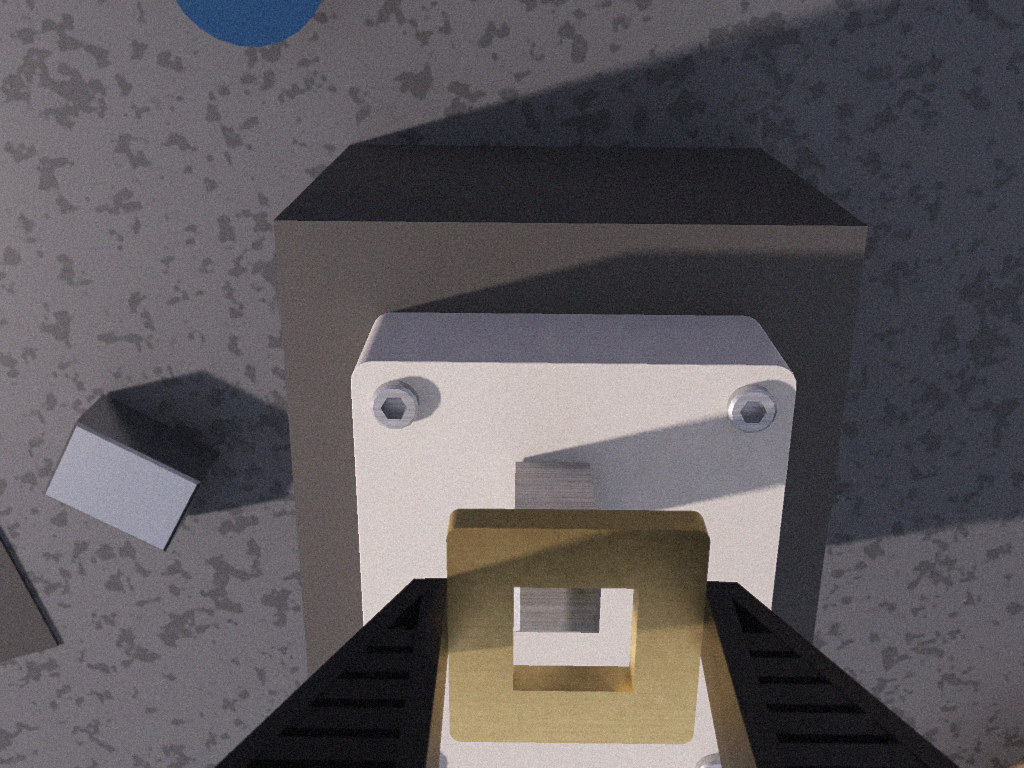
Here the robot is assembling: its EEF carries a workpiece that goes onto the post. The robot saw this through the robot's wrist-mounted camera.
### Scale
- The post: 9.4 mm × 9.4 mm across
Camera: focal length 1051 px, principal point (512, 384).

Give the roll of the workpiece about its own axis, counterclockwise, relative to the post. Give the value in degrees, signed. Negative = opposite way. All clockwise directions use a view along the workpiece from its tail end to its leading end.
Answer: 0

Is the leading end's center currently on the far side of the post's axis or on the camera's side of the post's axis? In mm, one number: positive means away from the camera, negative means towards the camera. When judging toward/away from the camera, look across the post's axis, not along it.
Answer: -2.1

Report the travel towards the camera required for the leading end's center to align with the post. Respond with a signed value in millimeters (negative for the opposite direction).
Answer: -2.1

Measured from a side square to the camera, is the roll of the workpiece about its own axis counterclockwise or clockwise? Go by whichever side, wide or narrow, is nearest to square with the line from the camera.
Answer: clockwise

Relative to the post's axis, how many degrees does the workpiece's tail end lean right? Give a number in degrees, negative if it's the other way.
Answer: 0

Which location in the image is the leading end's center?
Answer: (572, 616)

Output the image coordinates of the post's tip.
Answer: (557, 599)

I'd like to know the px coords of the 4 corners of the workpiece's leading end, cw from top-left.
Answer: (448, 506), (704, 509), (686, 717), (452, 714)

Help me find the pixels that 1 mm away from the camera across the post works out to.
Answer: 8.0

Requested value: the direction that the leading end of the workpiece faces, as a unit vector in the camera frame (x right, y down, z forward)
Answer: [0.01, -0.36, 0.93]

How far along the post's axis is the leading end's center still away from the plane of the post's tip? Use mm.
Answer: 6.6 mm

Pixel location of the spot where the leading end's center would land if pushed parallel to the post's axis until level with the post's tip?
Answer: (570, 581)
